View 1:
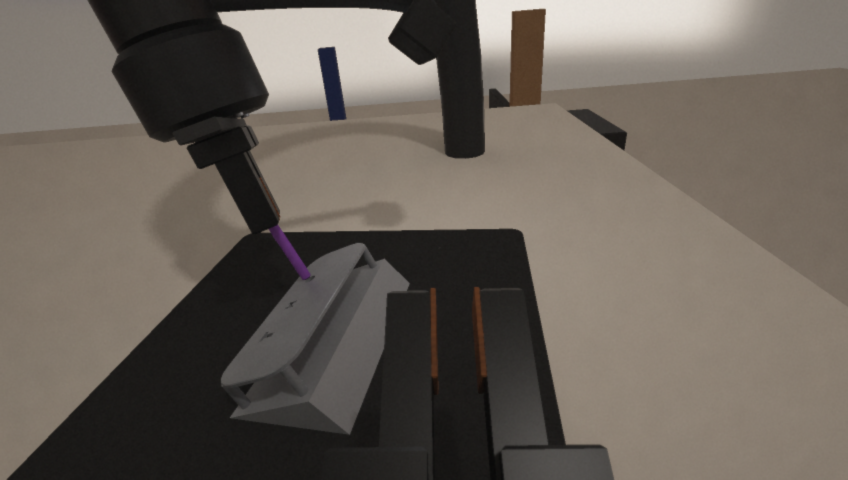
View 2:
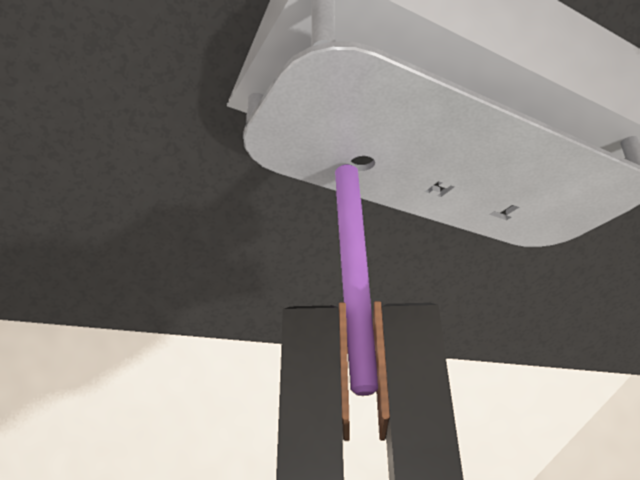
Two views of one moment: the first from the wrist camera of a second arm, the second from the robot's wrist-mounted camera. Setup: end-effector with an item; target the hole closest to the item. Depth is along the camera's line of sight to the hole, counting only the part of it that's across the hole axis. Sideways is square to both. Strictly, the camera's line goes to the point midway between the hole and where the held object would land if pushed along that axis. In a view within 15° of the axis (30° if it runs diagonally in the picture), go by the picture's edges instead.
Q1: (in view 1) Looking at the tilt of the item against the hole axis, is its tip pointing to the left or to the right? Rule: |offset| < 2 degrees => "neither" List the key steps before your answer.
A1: Tip at (307, 278)
30 mm back along its center line: (281, 238)
If it were straight, that would be at (280, 239)
The difference has a component of 0.9 px to the right
At about 1.72 px/mm, that's 0.9 / 1.72 = 0.5 mm
Its tail end leans asin(0.5 / 30) = 1° that way, so its tip points to the left
=> neither
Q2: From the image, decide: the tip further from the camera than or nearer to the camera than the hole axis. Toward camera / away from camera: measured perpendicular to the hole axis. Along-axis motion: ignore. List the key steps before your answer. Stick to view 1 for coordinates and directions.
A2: View 1: tip at (307, 278), hole at (310, 279)
View 2: tip at (346, 168), hole at (362, 163)
Let g be the gap along the axis, d the offset away from view 1's camera, and s the offset to the right in view 1
s ≈ -1.1 mm
In view 1 it looks 1.6 mm out along the axis: 0.95 g + 0.31 d = 1.6
In view 2 it looks -4.4 mm across the axis (right is positive): -0.99 d - 0.1 s = -4.4
Solving: g = 0.2 mm, d = 4.6 mm
=> Further
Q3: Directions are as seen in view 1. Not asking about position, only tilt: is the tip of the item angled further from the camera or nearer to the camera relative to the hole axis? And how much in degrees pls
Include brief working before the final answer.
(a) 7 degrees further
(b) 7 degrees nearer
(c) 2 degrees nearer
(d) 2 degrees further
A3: If it were straight, the item would be seen about 72° from end-on
It's seen about 70° from end-on
Its tail end leans 72 - 70 = 2° nearer to the camera, so its tip points further from the camera
=> d
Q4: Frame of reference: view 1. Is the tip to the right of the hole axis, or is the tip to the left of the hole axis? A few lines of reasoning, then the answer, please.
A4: Tip at (307, 278), hole at (310, 279)
Gap along the axis ≈ 0.2 mm
Pushed straight in, it lands at (307, 278)
Its miss has a component of 1.9 px to the left
Scale that way ≈ 1.66 px/mm
Offset = 1.9 / 1.66 = 1.1 mm
=> Left
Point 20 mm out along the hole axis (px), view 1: (292, 253)
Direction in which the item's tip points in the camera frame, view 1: [0.41, 0.82, 0.39]
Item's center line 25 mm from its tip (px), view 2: (353, 250)
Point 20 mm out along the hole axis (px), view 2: (366, 229)
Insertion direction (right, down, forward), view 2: [-0.01, -0.88, 0.48]
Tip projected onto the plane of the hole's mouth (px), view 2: (346, 168)
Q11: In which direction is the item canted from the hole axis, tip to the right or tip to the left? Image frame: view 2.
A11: Left
